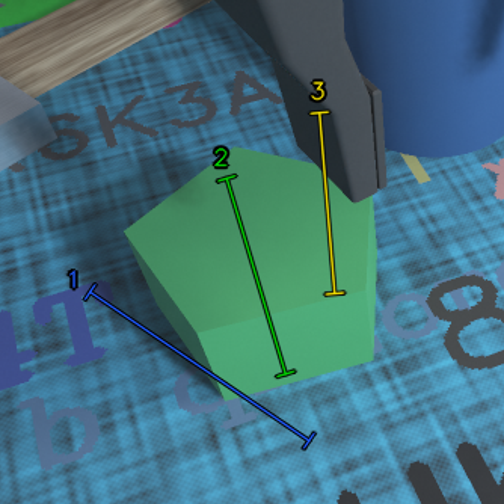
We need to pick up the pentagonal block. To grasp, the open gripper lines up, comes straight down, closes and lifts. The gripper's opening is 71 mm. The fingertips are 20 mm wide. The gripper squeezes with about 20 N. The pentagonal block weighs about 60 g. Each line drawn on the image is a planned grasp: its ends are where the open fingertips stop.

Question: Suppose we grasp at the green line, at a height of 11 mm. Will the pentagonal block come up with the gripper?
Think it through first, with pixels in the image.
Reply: Open fingertips: (226, 178) and (285, 374)
Way in: clear.
The fingers overlap it by 17 mm from their tips.
Width at the pads: 57 mm
Once gripped, the pads press on it head-on.
Weight: about 60 g
Center of mass: (269, 269), 4 mm horizontally from the middle of where it's gripped
The pads can hold that.
Answer: Yes.
